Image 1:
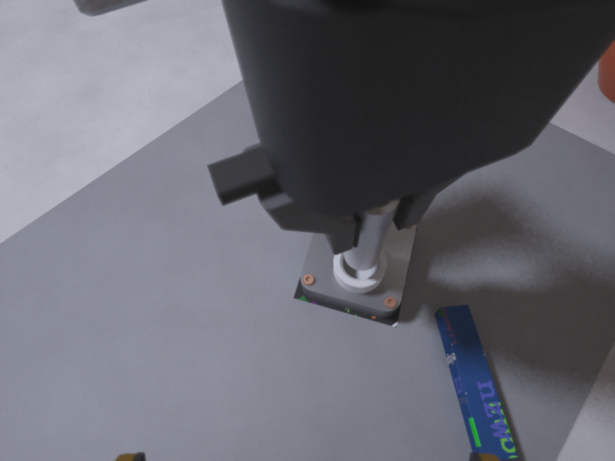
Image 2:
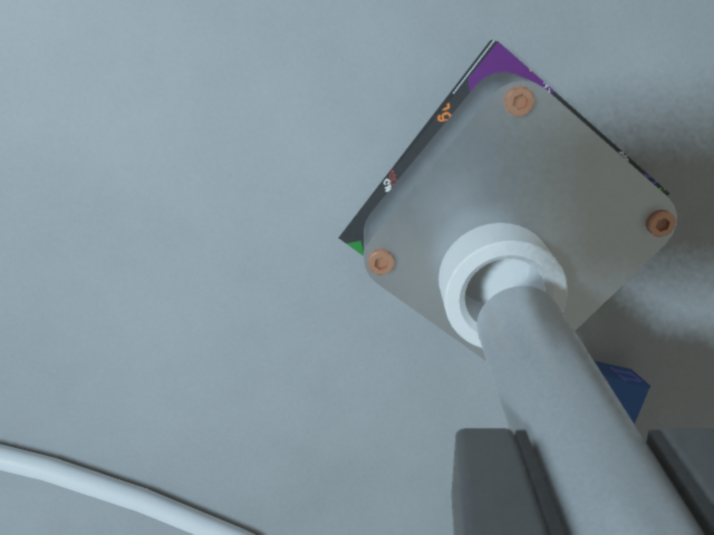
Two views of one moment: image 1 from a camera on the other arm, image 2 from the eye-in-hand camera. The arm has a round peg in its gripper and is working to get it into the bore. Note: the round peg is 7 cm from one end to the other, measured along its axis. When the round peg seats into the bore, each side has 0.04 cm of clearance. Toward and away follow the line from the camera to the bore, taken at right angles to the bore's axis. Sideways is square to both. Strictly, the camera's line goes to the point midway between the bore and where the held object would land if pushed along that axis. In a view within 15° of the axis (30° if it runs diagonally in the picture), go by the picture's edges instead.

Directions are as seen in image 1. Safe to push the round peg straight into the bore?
Yes. It's lined up and straight, so guide it straight in.
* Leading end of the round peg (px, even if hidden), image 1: [361, 255]
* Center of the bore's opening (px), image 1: [360, 261]
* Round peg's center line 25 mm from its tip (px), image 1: [365, 237]
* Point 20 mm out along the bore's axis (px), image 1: [362, 248]
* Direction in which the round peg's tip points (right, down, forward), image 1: [0.05, 0.39, 0.92]
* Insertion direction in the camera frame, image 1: [0.05, 0.39, 0.92]
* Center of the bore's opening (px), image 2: [506, 298]
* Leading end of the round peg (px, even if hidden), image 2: [516, 319]
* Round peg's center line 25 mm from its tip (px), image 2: [549, 387]
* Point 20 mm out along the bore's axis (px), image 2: [527, 343]
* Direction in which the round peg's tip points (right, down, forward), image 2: [0.00, -0.39, 0.92]
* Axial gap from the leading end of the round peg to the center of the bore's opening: 10.2 mm
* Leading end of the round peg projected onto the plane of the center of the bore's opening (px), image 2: [506, 298]
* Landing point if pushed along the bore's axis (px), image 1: [359, 261]
